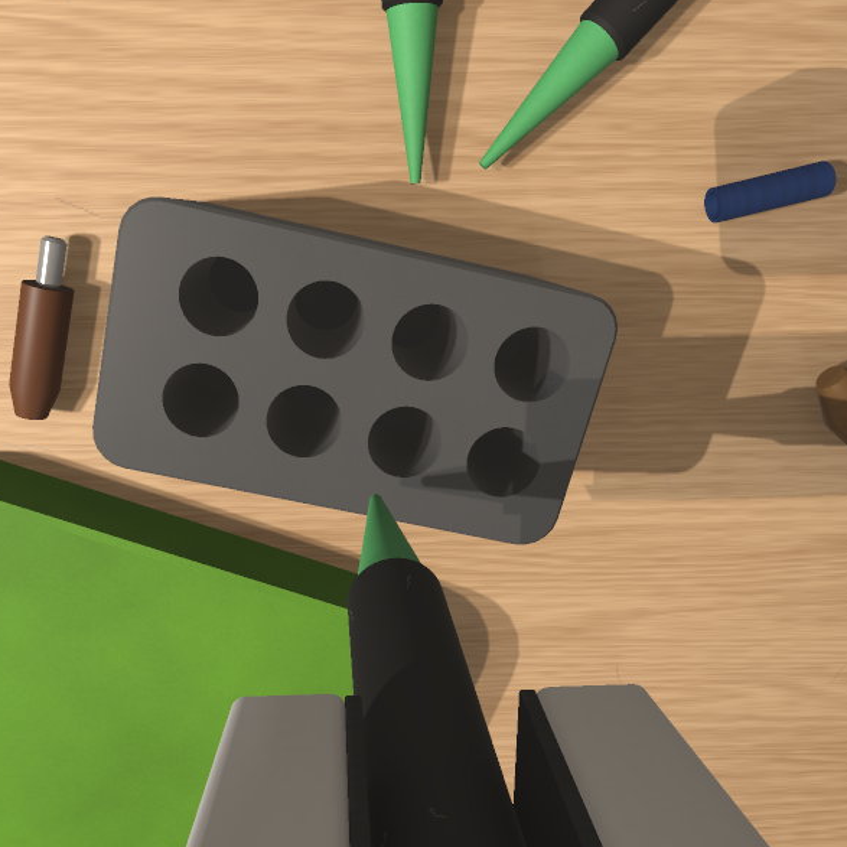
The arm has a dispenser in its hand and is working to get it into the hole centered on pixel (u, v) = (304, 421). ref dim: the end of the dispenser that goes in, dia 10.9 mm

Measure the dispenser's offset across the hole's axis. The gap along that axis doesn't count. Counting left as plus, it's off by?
-12 mm

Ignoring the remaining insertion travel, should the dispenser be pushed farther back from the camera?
No.

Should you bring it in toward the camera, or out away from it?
In toward the camera

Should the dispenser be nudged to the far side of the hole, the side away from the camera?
No
